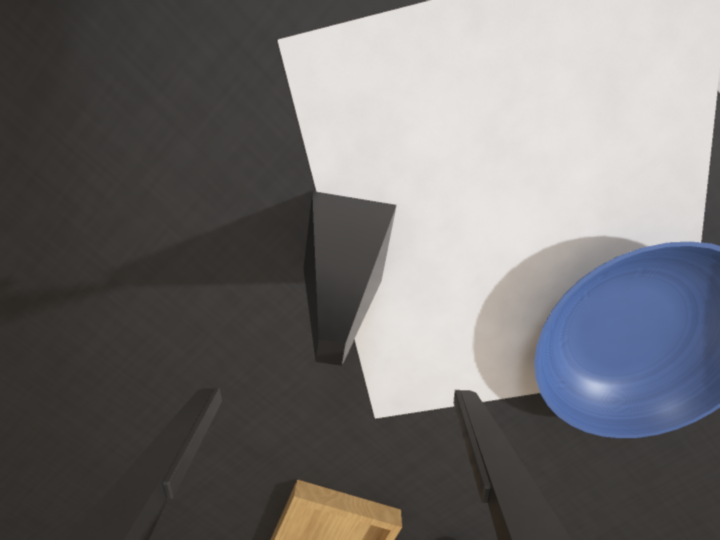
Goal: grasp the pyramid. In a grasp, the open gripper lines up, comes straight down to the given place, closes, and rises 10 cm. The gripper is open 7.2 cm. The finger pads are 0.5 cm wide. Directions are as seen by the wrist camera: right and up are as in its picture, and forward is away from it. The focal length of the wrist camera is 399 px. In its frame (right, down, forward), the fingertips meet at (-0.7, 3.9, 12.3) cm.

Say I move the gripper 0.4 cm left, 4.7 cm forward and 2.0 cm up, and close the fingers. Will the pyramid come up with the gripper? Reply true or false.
true
